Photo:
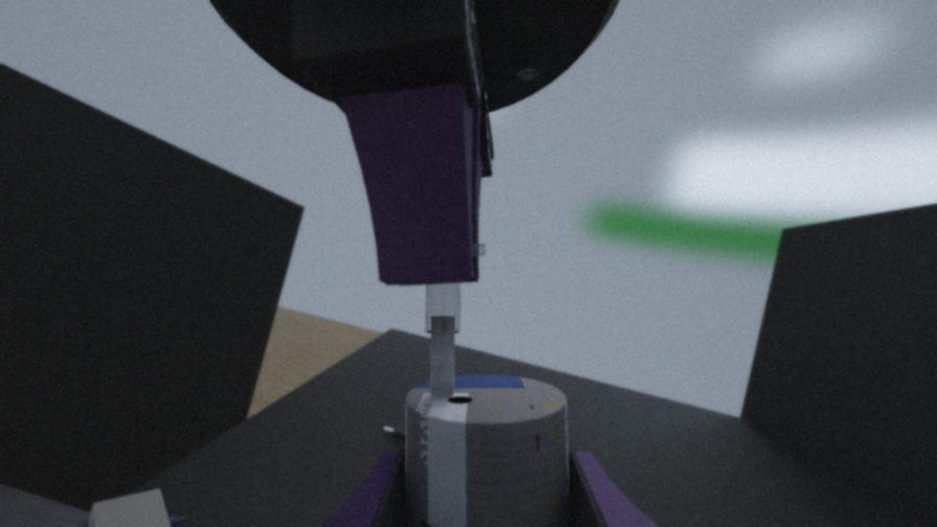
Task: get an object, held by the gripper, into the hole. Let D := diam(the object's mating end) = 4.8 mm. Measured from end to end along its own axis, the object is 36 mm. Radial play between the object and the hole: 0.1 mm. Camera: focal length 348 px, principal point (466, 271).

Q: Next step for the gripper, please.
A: Move the object 3.5 mm to the right and 0.7 mm nearer to the camera. Then slide it straight in.
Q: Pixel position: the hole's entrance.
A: (459, 399)
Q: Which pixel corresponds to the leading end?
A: (441, 394)
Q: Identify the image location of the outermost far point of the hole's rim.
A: (459, 396)
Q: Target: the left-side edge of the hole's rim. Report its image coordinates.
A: (447, 400)
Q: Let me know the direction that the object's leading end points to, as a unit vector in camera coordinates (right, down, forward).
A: [-0.01, 1.00, -0.05]
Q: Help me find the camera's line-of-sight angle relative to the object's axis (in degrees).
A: 73
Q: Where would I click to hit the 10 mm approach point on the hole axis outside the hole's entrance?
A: (459, 348)
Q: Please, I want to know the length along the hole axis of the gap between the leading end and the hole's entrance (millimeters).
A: 0.9
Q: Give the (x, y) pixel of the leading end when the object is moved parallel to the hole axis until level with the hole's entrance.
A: (441, 399)
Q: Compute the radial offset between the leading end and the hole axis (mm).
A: 3.6
